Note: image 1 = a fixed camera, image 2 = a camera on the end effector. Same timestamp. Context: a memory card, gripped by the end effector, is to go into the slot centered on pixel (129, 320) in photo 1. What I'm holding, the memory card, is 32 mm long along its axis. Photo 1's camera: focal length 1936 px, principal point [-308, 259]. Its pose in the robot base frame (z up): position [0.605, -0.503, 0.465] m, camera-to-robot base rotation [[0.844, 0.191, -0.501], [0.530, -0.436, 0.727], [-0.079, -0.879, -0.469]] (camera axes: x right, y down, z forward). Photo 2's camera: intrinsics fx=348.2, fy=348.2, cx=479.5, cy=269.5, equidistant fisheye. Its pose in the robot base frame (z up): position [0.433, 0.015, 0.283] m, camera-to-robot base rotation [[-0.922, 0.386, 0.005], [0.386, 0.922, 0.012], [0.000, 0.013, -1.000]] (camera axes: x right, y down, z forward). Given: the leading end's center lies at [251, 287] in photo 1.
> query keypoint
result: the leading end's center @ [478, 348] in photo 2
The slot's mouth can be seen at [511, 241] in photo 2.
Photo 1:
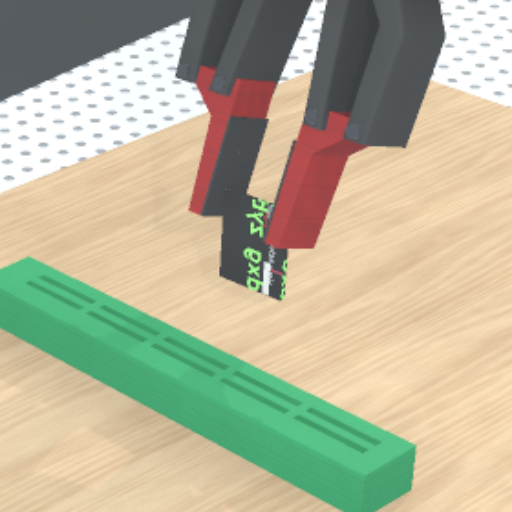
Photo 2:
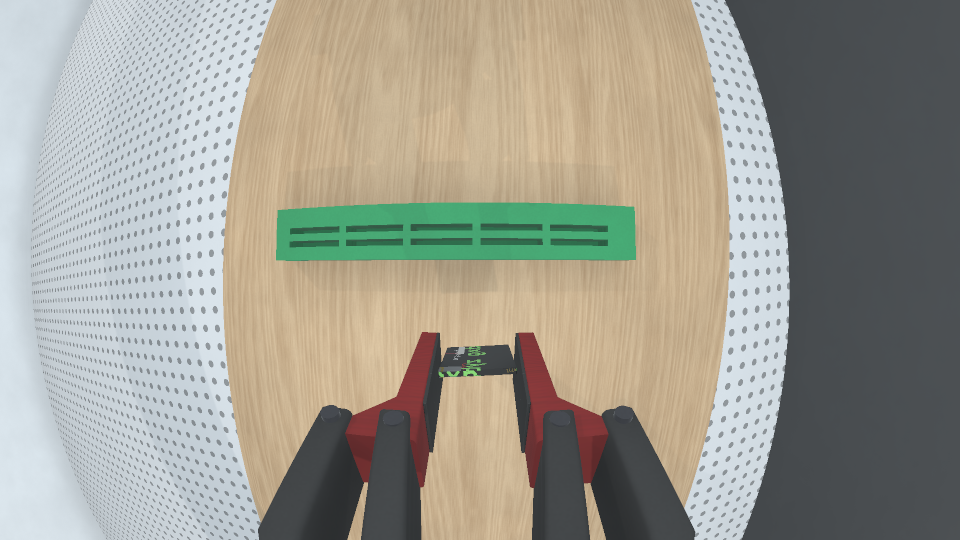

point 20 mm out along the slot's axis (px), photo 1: [130, 264]
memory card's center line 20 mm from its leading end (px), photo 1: [255, 233]
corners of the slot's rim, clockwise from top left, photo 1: [98, 307], [103, 304], [161, 332], [155, 335]
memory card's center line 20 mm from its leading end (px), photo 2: [477, 362]
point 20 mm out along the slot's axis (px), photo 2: [517, 237]
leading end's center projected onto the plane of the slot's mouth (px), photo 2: [478, 347]
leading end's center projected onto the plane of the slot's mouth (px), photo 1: [251, 290]

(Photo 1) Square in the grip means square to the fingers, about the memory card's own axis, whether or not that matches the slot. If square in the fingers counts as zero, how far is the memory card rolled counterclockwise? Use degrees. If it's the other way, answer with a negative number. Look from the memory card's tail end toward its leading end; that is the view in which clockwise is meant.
3

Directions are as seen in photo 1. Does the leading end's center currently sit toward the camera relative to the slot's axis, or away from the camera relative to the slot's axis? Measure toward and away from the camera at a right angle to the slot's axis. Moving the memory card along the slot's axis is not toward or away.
away

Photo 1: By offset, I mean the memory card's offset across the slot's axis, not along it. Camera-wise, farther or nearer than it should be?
Farther

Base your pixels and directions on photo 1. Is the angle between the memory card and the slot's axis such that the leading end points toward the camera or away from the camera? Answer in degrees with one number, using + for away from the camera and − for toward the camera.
0

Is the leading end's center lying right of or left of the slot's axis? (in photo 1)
right

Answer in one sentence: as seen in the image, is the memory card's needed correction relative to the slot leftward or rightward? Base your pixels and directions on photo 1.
Its needed correction is leftward.

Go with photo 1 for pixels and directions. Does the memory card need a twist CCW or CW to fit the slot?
It needs a 3° twist CW.

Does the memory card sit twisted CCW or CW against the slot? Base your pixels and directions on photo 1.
It sits twisted 3° CCW.
